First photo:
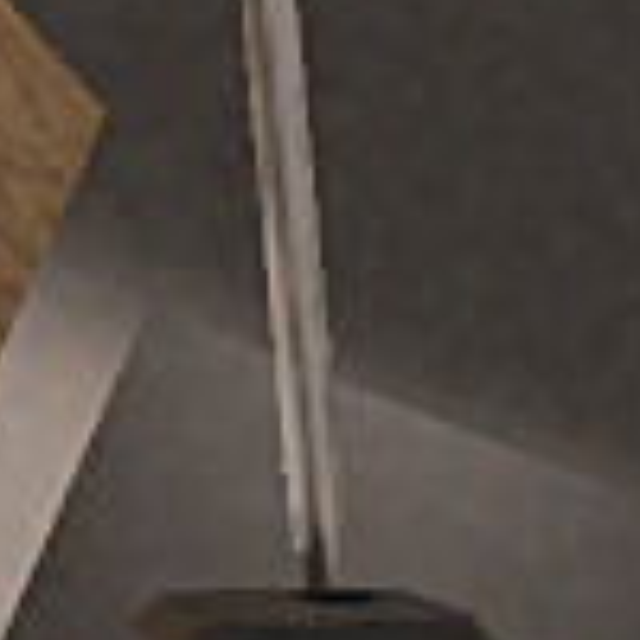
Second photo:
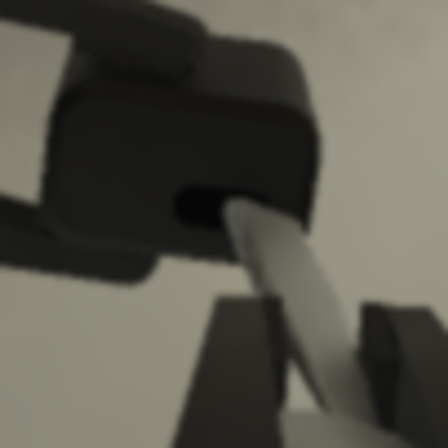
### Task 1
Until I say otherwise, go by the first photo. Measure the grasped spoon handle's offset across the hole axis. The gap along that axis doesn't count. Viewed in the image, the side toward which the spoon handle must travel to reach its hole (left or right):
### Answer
Right
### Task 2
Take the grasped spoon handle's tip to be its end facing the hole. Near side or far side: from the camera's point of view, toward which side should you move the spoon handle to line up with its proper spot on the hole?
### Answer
Near side
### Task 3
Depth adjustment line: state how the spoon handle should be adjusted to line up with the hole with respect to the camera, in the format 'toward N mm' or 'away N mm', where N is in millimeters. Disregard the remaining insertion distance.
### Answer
toward 5 mm
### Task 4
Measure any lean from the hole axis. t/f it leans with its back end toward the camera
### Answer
false
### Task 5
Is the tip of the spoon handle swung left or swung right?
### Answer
It's swung right.
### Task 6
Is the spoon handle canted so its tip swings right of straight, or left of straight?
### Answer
Right
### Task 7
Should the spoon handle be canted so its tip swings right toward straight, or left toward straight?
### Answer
Left
